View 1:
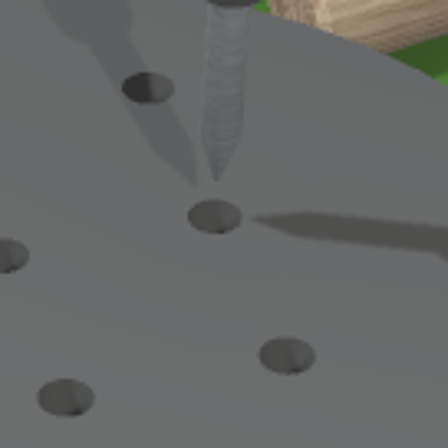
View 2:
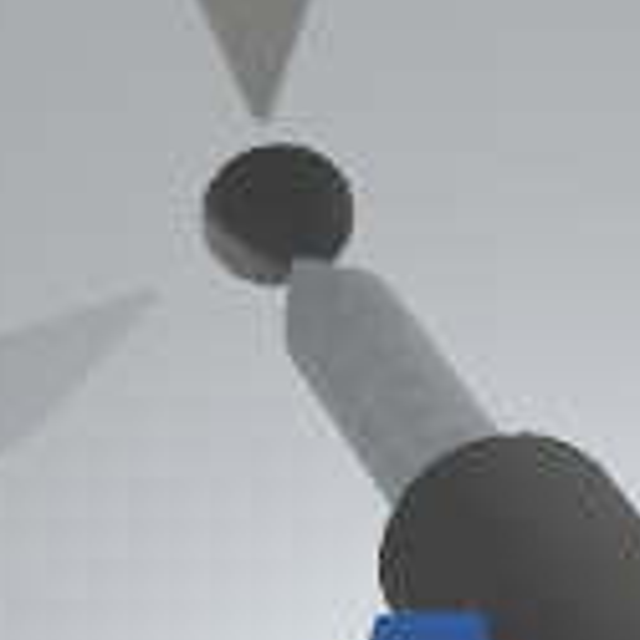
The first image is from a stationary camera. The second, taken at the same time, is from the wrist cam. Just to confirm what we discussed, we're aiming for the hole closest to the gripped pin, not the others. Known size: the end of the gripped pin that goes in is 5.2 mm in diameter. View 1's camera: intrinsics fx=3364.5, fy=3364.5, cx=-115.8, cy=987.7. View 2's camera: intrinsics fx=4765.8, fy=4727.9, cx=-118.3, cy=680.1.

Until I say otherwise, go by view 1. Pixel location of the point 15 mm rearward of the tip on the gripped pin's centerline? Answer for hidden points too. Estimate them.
(223, 91)
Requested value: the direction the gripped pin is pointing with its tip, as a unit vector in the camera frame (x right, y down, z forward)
[0.03, 0.50, 0.86]
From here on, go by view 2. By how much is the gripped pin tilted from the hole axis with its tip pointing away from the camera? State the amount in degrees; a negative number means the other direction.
0
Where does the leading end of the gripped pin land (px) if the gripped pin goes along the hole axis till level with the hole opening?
(289, 215)
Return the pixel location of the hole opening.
(277, 215)
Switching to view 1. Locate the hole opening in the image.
(214, 216)
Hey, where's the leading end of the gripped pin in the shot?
(216, 179)
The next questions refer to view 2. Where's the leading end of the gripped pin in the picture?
(300, 265)
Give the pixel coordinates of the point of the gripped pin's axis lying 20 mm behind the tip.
(416, 429)
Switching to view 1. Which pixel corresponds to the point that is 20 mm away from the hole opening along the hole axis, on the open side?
(224, 83)
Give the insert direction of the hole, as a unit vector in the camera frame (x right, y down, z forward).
[0.02, 0.63, 0.77]
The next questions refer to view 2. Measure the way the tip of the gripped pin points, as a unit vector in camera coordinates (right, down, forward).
[-0.15, -0.41, 0.90]
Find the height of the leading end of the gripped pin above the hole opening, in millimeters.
6.1
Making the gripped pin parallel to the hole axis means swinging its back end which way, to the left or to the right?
Left
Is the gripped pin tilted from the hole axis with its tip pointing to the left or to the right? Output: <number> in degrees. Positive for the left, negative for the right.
9
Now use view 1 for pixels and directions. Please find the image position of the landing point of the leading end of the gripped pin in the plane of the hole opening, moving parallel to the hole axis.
(214, 219)
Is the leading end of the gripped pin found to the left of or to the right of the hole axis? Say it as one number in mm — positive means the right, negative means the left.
-0.1
